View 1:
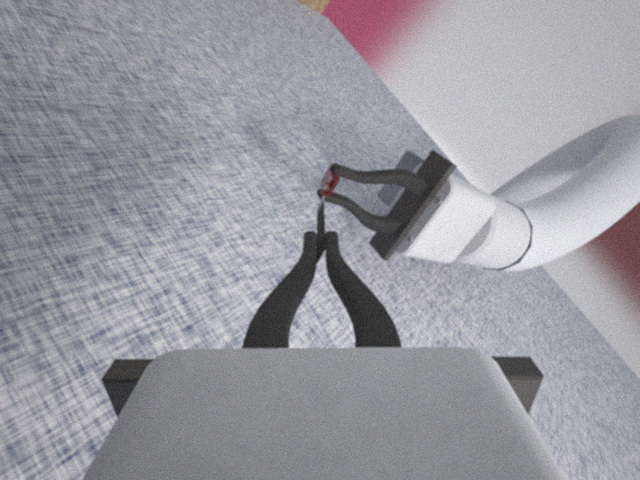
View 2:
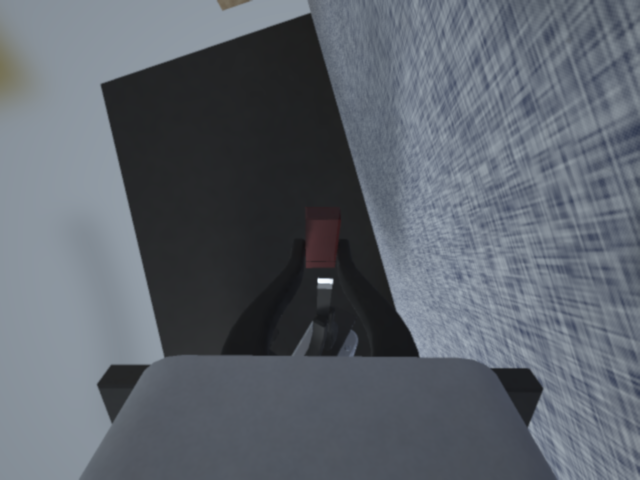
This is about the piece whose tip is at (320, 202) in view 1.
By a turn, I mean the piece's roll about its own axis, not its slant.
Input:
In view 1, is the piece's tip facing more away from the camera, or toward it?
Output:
Away

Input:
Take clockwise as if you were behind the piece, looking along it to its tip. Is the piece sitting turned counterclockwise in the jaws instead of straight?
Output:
No

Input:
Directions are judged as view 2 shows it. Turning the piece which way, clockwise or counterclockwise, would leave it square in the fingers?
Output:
Clockwise
